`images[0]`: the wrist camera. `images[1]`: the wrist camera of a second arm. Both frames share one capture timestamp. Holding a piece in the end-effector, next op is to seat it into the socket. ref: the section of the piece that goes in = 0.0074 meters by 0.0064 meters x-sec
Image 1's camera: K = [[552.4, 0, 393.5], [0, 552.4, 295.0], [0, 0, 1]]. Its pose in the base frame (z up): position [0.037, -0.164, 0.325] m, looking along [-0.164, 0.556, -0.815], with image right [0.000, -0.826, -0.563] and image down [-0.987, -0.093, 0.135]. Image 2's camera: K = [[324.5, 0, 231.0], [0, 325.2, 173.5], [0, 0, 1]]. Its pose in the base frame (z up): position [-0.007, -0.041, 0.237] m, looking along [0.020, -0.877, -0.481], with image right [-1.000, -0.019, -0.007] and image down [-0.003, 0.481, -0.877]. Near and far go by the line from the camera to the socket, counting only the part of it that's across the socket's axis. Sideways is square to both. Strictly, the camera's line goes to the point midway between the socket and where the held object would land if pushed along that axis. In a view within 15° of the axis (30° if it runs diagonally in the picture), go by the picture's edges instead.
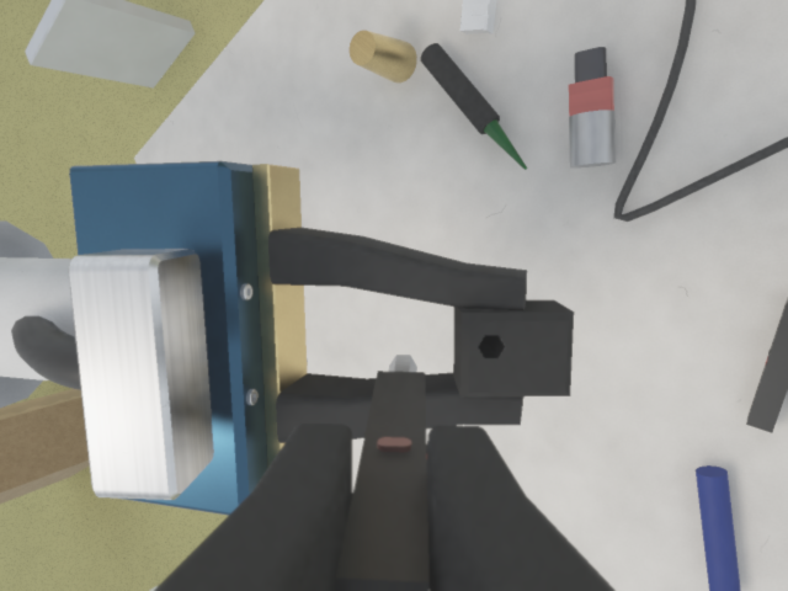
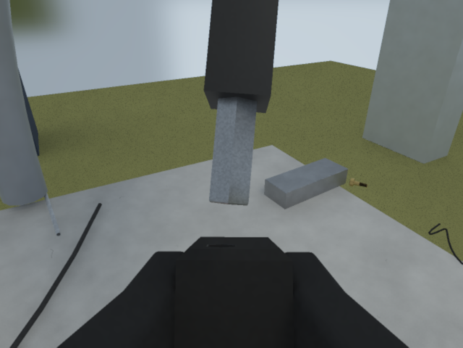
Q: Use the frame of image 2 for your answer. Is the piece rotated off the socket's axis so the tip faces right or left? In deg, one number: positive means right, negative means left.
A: -5
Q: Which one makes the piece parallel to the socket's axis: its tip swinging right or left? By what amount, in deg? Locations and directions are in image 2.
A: Right, 5 deg
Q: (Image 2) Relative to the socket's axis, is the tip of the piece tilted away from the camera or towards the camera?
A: Away
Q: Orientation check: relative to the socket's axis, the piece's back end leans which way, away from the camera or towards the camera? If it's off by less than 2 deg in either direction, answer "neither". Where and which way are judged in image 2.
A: Towards
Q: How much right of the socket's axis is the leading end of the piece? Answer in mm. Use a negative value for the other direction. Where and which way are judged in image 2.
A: +1.4
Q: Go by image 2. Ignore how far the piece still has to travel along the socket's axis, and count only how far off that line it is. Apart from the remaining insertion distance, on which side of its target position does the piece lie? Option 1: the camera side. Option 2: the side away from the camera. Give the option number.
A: 1
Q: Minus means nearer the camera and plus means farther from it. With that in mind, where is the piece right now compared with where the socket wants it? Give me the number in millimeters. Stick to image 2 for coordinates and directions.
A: -25.4 mm
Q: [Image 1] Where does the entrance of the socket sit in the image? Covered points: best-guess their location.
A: [491, 347]
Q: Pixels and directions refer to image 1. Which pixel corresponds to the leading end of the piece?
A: [403, 365]
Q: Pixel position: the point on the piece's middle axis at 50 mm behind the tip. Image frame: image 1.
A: [394, 468]
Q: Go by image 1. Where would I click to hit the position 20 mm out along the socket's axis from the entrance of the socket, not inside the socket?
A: [506, 367]
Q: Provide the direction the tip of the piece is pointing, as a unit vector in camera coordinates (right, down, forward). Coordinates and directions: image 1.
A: [0.05, -0.25, 0.97]
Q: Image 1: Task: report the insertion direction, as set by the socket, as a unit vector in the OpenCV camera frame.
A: [0.00, -0.16, 0.99]
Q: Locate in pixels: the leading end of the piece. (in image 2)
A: [229, 203]
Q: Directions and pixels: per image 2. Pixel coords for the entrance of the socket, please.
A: [221, 245]
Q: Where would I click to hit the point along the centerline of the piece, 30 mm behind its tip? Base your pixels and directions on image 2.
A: [244, 28]
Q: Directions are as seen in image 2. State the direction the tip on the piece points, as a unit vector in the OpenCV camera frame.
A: [-0.09, 1.00, -0.05]
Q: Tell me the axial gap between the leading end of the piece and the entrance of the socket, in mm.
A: 9.9 mm
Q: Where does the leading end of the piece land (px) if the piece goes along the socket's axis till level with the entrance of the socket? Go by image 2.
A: [228, 264]
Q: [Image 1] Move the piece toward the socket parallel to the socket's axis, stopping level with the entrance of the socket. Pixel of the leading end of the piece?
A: [402, 355]
